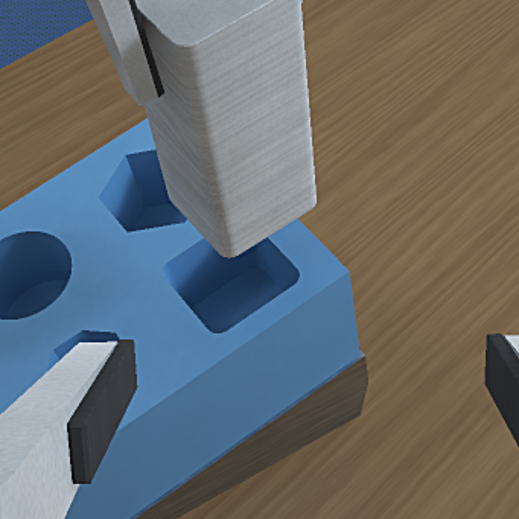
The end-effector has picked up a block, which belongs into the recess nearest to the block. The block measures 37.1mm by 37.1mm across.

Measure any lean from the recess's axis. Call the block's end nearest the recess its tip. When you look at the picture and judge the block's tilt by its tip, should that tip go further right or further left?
The tip should go further right.

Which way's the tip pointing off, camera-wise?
Toward the camera.

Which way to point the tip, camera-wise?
Away from the camera.

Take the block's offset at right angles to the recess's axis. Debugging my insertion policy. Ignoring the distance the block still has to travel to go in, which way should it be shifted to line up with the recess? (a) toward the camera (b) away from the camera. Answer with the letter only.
a

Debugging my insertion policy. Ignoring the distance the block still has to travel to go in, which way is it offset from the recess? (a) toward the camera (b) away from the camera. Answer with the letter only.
b

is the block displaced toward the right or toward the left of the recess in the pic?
toward the right

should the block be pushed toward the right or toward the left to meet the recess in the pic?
toward the left
